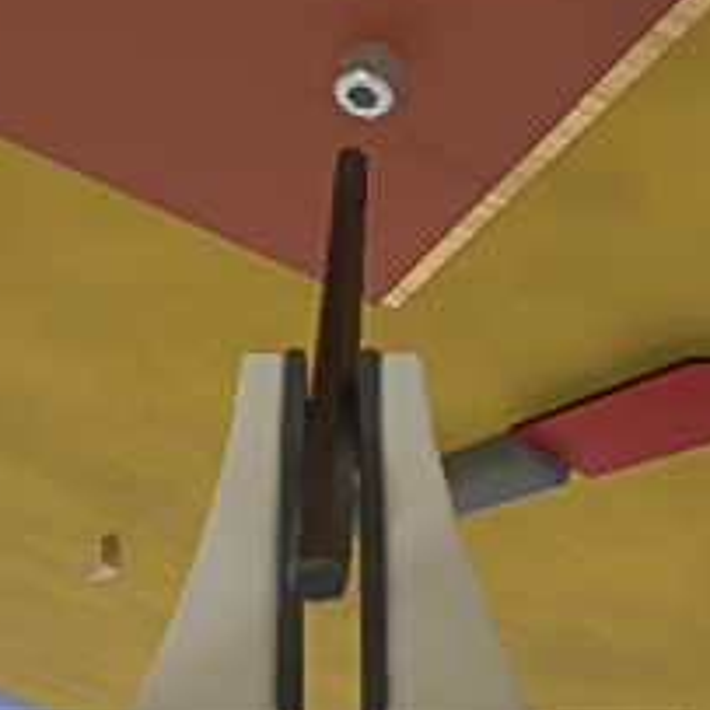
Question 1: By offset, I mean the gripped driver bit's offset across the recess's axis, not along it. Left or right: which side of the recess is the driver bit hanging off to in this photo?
right
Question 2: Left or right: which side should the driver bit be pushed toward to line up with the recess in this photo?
left
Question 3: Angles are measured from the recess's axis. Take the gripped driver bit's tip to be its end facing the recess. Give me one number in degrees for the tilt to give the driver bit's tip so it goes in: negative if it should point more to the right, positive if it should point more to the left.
-5°
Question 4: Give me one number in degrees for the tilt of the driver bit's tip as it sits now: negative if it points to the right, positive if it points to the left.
+5°
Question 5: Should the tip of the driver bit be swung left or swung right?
It should be swung right.
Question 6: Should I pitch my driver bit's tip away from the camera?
No.
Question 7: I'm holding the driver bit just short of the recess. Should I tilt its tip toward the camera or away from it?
Toward the camera.
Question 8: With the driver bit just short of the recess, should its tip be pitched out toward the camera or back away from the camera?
Out toward the camera
